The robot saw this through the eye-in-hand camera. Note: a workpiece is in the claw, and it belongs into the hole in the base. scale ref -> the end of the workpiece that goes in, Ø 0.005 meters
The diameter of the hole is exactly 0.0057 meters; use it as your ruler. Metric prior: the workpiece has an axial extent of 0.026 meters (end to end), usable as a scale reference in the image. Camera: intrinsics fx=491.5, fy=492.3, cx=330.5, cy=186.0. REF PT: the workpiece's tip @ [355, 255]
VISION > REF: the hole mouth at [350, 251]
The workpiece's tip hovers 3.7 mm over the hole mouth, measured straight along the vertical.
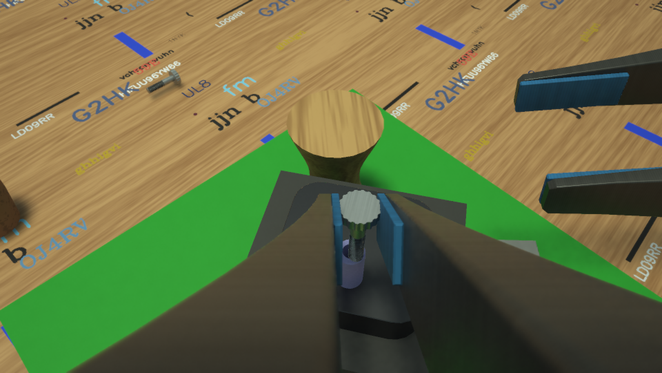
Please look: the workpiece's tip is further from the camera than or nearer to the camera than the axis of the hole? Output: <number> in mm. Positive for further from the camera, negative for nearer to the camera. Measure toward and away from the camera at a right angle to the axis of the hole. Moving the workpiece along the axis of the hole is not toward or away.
-3.7
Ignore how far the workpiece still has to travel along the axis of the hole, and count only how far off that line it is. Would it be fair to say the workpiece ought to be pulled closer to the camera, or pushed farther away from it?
pushed
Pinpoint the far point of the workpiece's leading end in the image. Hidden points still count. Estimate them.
[356, 249]
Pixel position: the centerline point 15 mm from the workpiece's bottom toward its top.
[357, 229]
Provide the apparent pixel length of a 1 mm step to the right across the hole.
3.0
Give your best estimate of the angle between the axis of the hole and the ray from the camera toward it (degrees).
32
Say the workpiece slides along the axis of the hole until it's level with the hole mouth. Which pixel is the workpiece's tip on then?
[355, 261]
